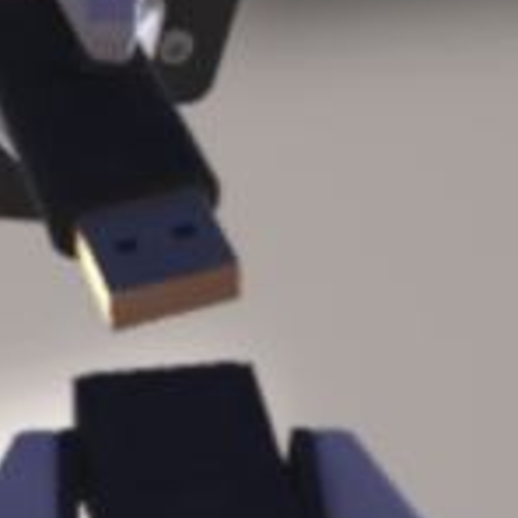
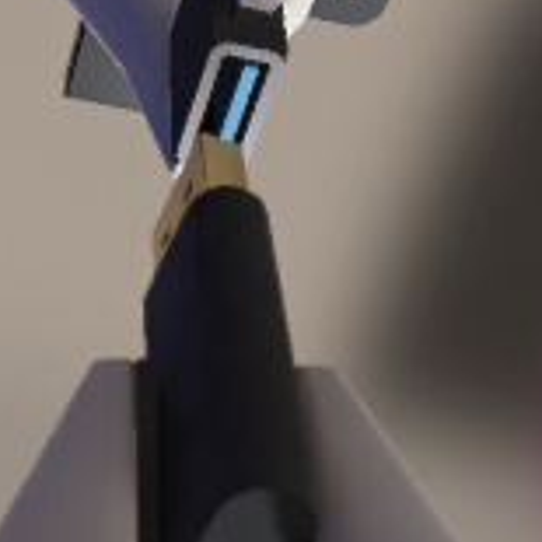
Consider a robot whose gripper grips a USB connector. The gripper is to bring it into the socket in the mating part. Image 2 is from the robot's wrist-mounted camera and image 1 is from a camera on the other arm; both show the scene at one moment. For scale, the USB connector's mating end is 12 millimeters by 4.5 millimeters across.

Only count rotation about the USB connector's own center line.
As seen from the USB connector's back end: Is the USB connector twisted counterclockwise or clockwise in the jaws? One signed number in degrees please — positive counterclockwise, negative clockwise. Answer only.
-19
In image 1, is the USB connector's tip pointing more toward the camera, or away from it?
Toward
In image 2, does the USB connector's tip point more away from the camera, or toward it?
Away
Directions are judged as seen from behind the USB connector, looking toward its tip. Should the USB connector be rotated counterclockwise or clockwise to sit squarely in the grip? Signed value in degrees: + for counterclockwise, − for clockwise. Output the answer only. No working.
19
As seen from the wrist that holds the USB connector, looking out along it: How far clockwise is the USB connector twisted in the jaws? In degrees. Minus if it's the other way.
19
